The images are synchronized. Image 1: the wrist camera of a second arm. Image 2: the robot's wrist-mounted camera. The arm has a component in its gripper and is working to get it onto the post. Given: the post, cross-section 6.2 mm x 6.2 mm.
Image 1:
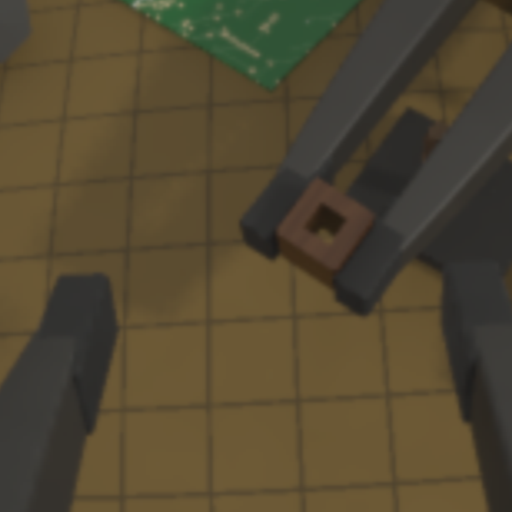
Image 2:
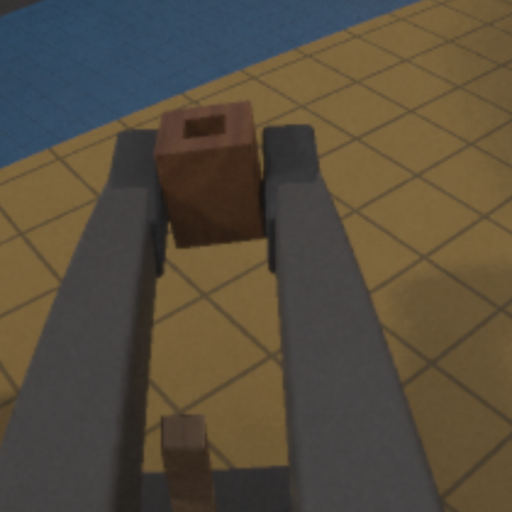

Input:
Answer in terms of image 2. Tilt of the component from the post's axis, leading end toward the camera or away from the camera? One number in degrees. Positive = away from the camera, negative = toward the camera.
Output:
-6

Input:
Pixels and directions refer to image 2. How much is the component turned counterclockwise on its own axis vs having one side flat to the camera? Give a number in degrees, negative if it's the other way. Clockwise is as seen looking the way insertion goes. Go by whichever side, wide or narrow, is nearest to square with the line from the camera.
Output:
-7

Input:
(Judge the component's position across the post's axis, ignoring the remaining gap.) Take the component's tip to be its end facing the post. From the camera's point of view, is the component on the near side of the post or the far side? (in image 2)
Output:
The far side.

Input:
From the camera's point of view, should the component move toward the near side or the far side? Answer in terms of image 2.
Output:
Toward the near side.
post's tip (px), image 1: (441, 131)
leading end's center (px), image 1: (325, 248)
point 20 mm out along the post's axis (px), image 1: (446, 87)
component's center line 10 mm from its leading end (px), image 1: (325, 235)
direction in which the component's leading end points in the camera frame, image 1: [-0.03, 0.23, 0.97]
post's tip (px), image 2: (182, 430)
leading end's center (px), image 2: (221, 219)
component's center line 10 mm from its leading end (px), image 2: (212, 171)
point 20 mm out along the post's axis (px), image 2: (167, 334)
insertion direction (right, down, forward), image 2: [0.00, 0.82, 0.57]
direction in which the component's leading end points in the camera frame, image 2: [0.11, 0.86, 0.50]
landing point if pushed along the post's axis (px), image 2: (222, 226)
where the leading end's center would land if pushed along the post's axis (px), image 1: (325, 250)

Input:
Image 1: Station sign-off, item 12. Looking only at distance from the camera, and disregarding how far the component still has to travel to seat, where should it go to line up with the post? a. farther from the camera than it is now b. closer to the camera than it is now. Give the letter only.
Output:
a

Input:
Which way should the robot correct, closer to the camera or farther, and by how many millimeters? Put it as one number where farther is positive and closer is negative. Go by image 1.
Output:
+35.3 mm
